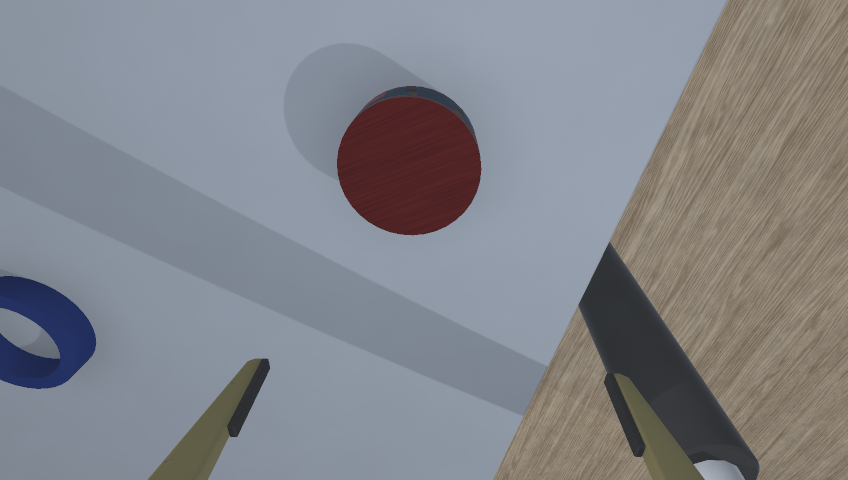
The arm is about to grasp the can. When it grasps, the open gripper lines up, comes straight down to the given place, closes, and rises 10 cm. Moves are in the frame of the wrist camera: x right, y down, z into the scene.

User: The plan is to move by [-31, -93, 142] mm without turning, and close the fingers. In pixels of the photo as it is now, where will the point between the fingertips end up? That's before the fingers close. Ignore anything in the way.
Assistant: [381, 158]

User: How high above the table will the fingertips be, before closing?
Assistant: 11 mm

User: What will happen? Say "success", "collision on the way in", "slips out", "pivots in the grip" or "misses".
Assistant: collision on the way in
